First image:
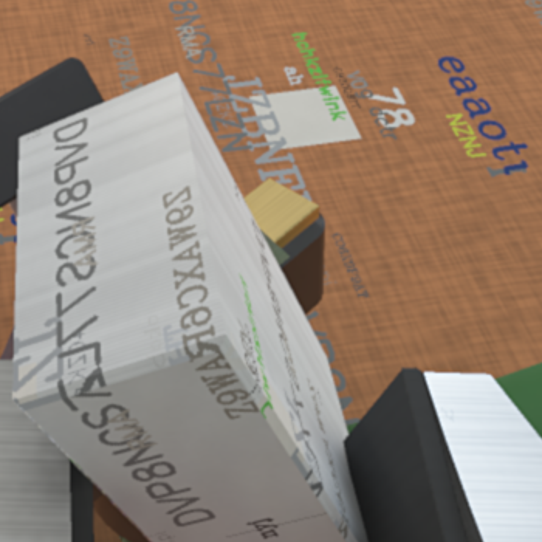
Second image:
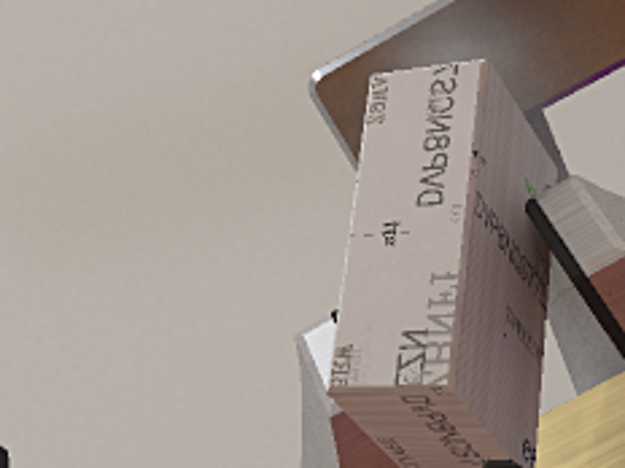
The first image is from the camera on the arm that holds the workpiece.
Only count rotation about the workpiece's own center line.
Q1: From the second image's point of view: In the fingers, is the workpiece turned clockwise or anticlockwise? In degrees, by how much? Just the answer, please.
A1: Clockwise, 31.2 degrees
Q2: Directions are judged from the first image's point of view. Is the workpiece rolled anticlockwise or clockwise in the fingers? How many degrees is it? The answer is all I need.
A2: Anticlockwise, 31.2 degrees
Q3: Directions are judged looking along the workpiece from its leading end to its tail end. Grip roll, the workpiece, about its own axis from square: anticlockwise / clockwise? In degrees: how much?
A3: Clockwise, 31.2 degrees
